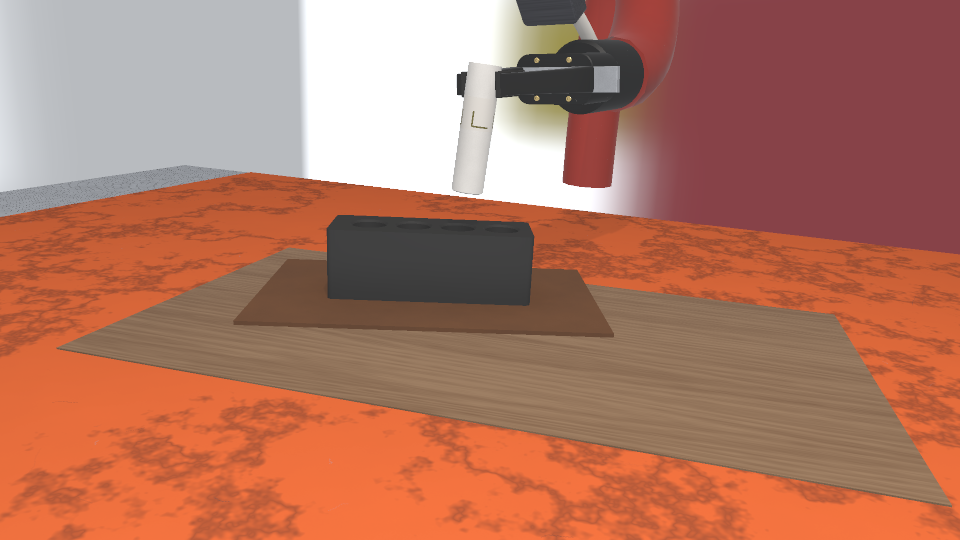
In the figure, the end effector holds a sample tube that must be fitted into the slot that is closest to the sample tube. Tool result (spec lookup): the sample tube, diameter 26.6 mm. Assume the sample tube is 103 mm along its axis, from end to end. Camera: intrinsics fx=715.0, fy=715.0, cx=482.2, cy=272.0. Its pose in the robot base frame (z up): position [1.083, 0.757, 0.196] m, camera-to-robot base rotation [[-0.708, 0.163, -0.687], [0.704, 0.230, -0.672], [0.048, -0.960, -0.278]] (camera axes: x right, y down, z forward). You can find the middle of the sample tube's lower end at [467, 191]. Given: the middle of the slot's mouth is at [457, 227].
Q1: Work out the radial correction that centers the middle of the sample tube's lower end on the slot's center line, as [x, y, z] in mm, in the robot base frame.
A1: [10.9, 2.0, 0.0]

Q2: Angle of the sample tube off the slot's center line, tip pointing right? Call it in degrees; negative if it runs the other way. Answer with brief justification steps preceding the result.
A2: Tip at [467, 191]
50 mm back along its center line: [475, 131]
If it were straight, that would be at [469, 130]
The difference has a component of 6.1 px right
At about 1.23 px/mm, that's 6.1 / 1.23 = 5.0 mm
Its rear end leans asin(5.0 / 50) = 6° that way, so its tip points left
So: -6

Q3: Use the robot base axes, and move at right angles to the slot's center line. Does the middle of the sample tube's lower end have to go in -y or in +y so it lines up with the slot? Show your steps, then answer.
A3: Move right ≈ -6.5 mm, along [-0.72, 0.69, 0.00]
Move away from the camera ≈ -9.0 mm, along [-0.69, -0.72, 0.00]
y: -6.5 × 0.69 + -9.0 × -0.72 = 2.0 mm
So: +y

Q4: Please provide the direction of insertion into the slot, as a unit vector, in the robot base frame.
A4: [0.00, 0.00, -1.00]

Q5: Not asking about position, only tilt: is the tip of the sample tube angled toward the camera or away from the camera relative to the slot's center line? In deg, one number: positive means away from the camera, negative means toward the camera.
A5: -1

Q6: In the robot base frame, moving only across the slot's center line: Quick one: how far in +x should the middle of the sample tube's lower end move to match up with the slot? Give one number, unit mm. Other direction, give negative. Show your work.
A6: Move right ≈ -6.5 mm, along [-0.72, 0.69, 0.00]
Move away from the camera ≈ -9.0 mm, along [-0.69, -0.72, 0.00]
x: -6.5 × -0.72 + -9.0 × -0.69 = 10.9 mm
So: 10.9

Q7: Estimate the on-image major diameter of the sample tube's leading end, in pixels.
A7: 29 px

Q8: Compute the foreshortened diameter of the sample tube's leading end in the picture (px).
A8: 5 px

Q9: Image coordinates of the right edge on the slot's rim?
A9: [474, 227]

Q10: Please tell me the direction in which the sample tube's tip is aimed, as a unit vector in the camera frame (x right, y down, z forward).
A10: [-0.15, 0.95, 0.26]

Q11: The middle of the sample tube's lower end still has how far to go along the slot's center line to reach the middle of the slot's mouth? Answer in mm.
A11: 28.3 mm

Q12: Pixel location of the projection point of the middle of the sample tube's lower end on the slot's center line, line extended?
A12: [459, 193]

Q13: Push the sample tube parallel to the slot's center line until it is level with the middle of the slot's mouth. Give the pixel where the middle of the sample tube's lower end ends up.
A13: [465, 225]

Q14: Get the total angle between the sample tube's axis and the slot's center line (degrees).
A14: 6°
